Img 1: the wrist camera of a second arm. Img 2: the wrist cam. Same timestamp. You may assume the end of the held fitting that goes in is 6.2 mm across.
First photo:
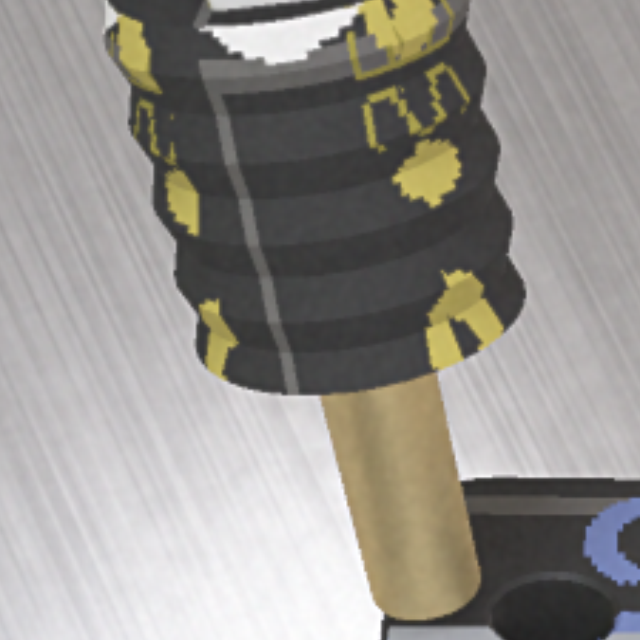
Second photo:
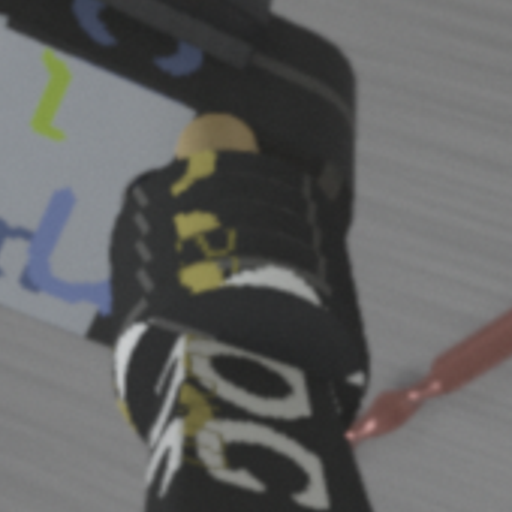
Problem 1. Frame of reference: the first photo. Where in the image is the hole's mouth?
(553, 612)
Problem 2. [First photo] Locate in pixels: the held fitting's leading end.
(427, 590)
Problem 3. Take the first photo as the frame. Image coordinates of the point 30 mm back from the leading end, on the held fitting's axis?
(301, 59)
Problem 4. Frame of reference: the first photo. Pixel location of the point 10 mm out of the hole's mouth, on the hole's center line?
(550, 463)
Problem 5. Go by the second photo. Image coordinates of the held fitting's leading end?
(216, 149)
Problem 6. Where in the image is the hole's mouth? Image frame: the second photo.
(168, 208)
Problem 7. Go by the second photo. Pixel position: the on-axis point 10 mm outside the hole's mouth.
(158, 282)
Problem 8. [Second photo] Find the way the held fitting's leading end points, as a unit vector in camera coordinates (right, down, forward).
[-0.14, -0.65, 0.75]
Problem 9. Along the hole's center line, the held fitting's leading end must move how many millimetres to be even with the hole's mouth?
0.6 mm
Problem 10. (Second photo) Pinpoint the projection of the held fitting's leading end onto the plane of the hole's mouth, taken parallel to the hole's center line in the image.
(217, 144)
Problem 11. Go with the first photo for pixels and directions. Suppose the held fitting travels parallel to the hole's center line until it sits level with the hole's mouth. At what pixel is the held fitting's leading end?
(427, 598)
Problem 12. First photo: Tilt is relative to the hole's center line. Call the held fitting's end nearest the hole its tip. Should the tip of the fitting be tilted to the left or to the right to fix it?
The tip should be tilted to the left.
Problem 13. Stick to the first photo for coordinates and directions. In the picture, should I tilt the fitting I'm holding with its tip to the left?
Yes
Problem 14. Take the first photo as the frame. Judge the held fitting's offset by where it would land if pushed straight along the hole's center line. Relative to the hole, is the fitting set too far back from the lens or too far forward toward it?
Too far back from the lens, 1.7 mm.
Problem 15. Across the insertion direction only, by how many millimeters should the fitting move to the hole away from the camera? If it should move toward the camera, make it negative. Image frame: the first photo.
-1.7 mm
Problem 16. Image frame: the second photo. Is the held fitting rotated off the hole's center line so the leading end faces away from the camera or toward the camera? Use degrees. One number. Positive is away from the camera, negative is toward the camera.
+7
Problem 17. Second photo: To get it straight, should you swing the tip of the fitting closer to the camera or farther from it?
closer
